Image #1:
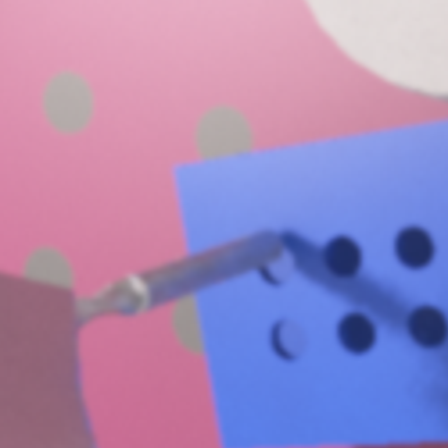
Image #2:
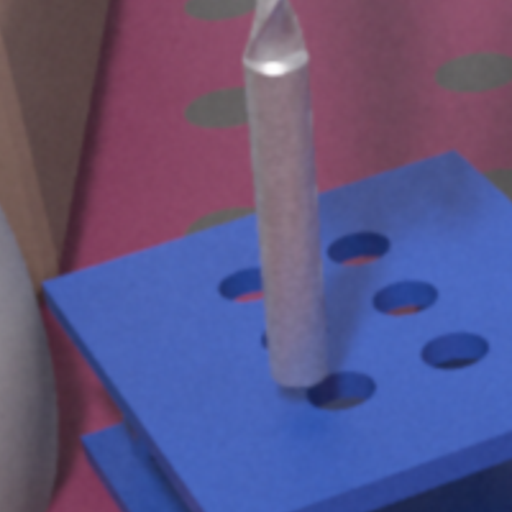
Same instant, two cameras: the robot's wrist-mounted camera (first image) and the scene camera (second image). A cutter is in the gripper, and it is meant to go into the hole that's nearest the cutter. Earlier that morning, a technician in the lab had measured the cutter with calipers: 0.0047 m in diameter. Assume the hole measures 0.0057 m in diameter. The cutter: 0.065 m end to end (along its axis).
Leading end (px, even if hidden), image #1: (270, 245)
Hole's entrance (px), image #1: (275, 264)
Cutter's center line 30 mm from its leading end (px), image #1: (128, 297)
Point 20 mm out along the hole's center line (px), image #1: (195, 287)
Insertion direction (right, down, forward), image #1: [0.59, -0.09, 0.80]
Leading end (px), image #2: (300, 374)
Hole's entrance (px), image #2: (341, 390)
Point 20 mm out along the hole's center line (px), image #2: (301, 173)
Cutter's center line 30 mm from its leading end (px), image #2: (274, 44)
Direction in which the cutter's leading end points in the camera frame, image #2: [-0.03, 0.80, 0.60]
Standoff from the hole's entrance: 2.1 mm
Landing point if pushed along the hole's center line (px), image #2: (304, 396)
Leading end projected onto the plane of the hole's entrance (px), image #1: (278, 243)
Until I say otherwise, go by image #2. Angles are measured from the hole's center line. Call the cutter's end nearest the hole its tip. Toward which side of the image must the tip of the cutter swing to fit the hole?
Right
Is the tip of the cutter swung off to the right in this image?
No.
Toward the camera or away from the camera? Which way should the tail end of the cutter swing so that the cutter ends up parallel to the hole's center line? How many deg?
Away, 4 degrees
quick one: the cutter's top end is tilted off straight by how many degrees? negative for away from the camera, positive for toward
+4°
